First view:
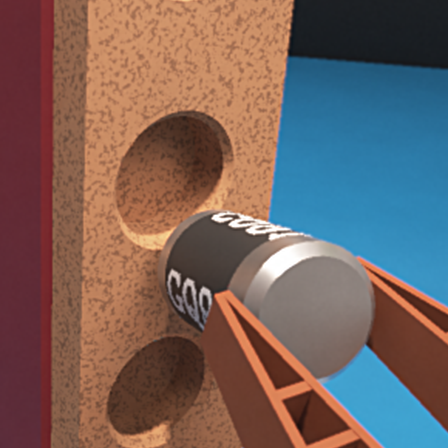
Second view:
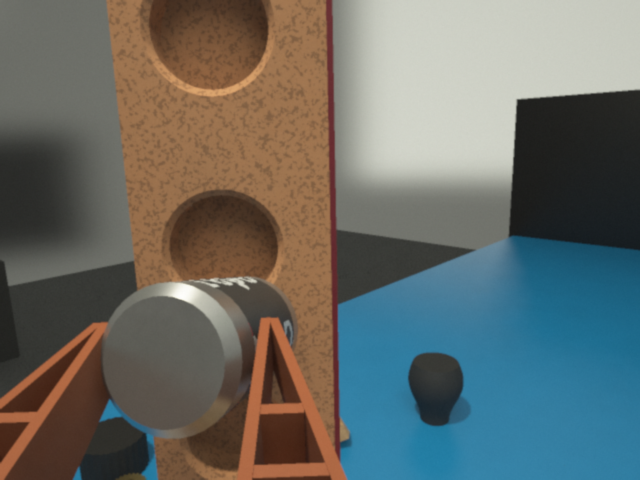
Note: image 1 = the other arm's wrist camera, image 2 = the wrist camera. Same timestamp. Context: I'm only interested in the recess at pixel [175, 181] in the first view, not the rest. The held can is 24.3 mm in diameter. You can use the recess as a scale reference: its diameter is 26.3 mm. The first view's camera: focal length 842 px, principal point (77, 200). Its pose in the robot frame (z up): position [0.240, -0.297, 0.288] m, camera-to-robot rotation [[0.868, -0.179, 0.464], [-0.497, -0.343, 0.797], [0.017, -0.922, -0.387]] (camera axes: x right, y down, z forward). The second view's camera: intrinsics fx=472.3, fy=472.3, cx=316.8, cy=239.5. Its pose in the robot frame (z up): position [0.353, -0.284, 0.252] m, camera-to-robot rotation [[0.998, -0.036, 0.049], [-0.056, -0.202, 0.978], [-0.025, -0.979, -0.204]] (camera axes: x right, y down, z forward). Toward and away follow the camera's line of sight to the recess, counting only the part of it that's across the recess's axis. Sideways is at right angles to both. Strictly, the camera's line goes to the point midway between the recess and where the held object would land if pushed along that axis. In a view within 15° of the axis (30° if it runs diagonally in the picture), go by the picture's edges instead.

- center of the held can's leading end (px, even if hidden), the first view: (209, 266)
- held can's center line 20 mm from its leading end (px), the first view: (254, 288)
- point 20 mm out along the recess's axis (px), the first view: (241, 217)
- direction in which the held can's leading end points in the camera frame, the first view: [-0.26, -0.13, 0.96]
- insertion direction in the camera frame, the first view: [-0.50, -0.34, 0.80]
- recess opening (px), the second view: (223, 250)
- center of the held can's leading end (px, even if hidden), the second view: (250, 327)
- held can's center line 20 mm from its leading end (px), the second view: (216, 340)
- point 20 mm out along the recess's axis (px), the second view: (209, 272)
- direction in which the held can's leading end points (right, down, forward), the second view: [0.19, 0.05, 0.98]
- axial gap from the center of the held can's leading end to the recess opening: 5.4 mm
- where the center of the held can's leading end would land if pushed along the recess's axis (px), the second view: (252, 319)
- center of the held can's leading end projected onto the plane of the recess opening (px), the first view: (193, 256)
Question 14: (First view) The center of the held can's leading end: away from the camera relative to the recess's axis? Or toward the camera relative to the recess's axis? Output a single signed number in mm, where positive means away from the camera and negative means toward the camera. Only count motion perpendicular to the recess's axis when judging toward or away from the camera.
15.2
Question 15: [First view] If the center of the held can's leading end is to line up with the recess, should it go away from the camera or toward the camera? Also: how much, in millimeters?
15.2 mm toward
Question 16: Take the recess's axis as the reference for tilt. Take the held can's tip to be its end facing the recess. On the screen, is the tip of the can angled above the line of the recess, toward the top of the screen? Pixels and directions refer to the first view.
No
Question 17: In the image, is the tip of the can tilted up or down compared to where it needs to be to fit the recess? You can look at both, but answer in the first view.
down
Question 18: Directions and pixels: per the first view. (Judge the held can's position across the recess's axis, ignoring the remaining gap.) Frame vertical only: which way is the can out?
Toward the bottom
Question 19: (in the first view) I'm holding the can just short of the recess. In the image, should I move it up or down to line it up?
up
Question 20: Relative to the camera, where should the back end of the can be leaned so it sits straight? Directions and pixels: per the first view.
Away from the camera
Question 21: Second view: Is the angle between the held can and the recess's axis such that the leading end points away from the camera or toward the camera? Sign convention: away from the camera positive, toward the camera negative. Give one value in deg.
9
